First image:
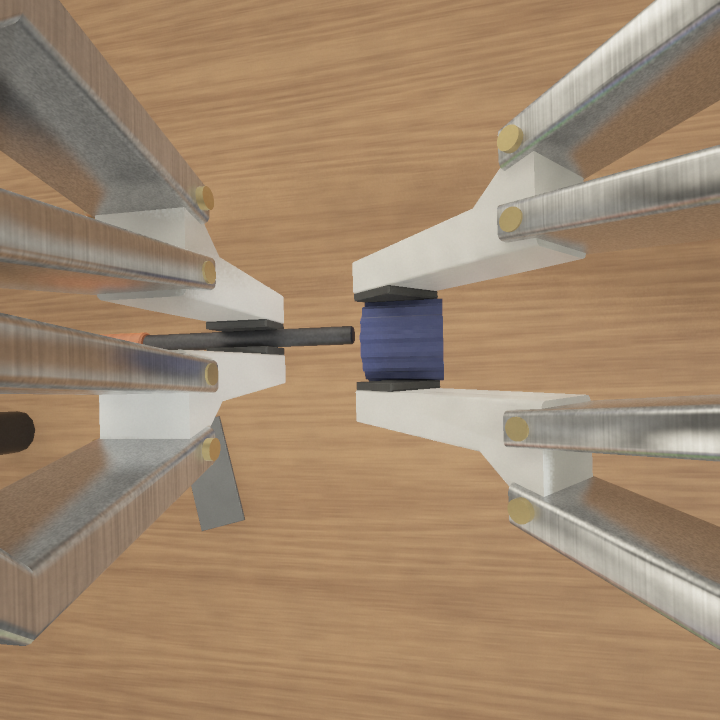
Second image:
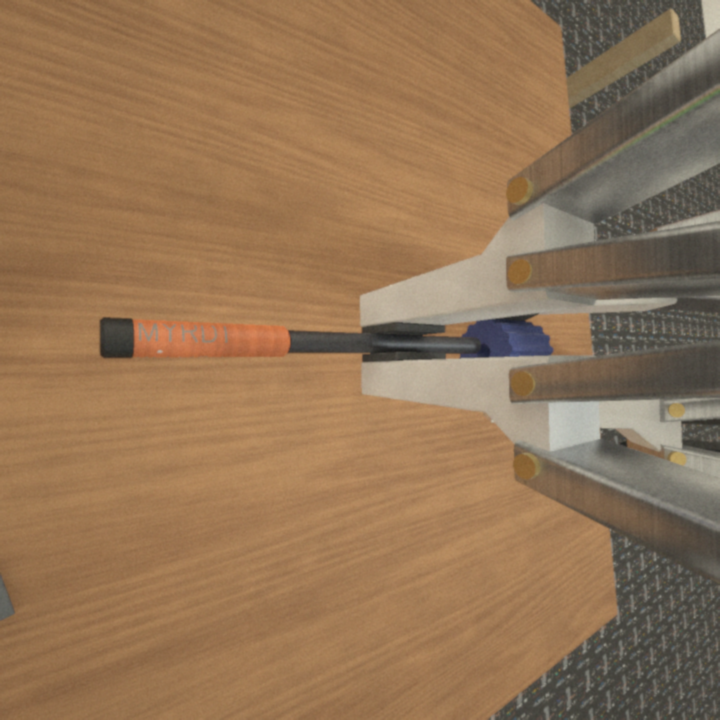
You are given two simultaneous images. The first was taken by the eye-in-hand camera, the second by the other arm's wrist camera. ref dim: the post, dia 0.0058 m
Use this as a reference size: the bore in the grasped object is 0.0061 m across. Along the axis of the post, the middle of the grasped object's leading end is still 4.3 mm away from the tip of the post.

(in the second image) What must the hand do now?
Tilt the grasped object's tail end 2° away from the camera, pivoting on its leading end. Move the grasped object 2 mm up in the image. Then guide it straight on.
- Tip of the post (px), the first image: (353, 335)
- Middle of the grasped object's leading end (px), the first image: (367, 341)
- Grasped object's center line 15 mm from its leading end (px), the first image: (416, 340)
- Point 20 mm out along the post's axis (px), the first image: (419, 332)
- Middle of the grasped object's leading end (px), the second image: (483, 352)
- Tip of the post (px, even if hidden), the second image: (475, 345)
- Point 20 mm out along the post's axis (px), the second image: (510, 346)
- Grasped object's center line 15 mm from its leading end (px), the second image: (510, 352)
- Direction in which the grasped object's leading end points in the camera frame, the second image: [-0.84, 0.00, -0.54]
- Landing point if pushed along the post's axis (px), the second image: (475, 352)
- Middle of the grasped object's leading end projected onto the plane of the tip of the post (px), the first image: (353, 342)

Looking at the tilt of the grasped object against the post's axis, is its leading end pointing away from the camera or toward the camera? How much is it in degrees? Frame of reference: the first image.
2° away

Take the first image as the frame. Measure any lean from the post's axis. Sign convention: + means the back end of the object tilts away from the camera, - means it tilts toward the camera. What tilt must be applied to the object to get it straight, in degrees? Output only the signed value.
+2
